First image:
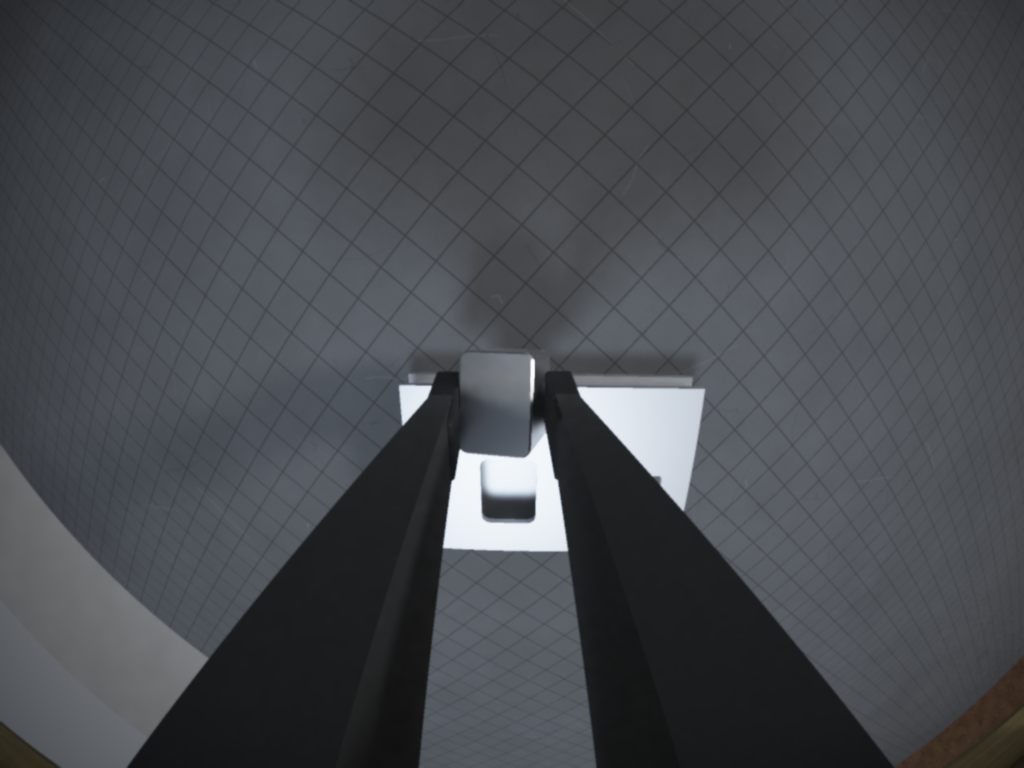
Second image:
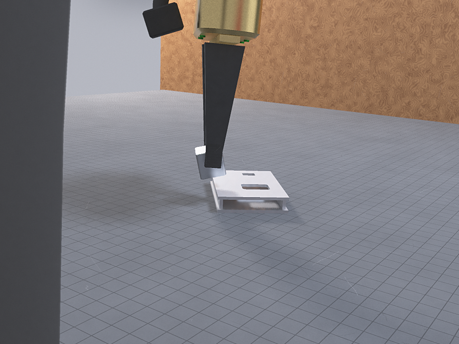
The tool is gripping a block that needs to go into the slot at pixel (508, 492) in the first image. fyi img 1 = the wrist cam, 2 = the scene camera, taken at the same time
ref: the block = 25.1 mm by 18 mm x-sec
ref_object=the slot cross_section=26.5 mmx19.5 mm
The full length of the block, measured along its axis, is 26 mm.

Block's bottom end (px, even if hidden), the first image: (518, 392)
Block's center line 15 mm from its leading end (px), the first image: (505, 398)
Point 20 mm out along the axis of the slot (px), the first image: (505, 526)
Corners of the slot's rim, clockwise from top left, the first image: (479, 458), (537, 459), (535, 523), (481, 522)
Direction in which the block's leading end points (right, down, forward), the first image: [0.23, -0.10, 0.97]
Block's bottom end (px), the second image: (212, 173)
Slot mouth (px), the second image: (255, 186)
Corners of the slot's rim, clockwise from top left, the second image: (240, 183), (267, 184), (270, 189), (242, 189)
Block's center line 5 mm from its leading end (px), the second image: (212, 169)
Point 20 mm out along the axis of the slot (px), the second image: (256, 166)
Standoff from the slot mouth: 11.3 mm
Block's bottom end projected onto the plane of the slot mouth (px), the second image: (212, 185)
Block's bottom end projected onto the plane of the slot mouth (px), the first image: (518, 380)
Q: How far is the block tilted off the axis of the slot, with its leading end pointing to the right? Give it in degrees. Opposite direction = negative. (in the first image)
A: 12
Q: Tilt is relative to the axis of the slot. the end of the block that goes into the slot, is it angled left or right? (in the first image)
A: right
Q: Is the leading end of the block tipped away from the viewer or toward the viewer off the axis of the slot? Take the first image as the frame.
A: Away
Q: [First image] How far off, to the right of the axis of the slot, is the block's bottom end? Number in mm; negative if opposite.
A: 0.8
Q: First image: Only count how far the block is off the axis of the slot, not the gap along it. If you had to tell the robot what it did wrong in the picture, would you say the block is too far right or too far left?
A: I'd say it's too far right.
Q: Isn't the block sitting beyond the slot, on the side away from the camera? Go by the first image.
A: No
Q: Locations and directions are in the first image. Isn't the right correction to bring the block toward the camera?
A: No
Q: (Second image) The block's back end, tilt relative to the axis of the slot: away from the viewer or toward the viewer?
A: Toward
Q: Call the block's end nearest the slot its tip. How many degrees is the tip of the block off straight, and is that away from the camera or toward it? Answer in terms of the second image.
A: 13°, away from the camera
